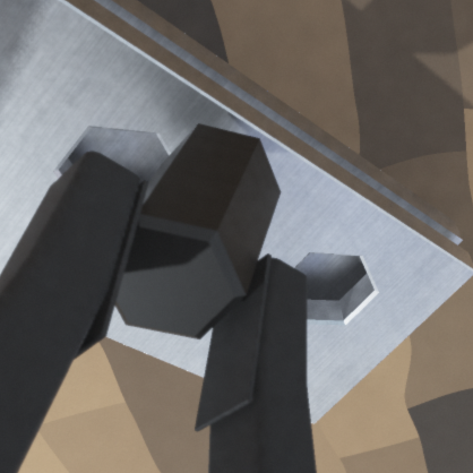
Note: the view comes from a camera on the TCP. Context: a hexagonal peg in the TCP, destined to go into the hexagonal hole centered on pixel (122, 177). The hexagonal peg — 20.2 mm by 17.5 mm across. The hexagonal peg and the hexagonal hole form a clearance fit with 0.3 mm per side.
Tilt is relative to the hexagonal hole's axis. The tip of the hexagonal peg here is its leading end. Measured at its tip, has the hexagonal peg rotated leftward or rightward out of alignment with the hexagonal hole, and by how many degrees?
Rightward, 14°
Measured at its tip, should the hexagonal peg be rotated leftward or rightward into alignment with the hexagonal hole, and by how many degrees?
Leftward, 14°
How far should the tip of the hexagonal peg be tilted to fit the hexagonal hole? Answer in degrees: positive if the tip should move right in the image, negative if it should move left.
-14°
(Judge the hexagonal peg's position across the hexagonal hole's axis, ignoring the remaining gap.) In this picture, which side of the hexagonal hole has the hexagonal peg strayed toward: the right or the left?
It has strayed toward the right.
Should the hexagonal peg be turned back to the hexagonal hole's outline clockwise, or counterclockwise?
counterclockwise
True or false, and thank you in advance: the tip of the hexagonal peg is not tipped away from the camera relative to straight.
False
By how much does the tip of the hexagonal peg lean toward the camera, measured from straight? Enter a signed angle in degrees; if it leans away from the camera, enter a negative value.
-8°
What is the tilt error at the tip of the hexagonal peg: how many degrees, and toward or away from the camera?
8° away from the camera
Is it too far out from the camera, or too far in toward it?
Too far in toward the camera, 7.5 mm.
